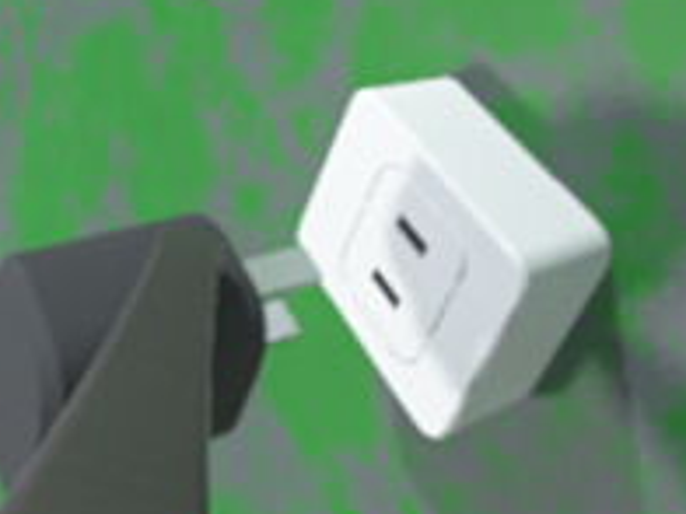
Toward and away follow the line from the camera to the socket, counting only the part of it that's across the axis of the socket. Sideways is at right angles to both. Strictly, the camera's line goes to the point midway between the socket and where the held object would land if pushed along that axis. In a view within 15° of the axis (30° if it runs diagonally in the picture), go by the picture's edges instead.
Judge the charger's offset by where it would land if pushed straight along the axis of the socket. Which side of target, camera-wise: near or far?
Far.
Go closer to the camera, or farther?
Closer.
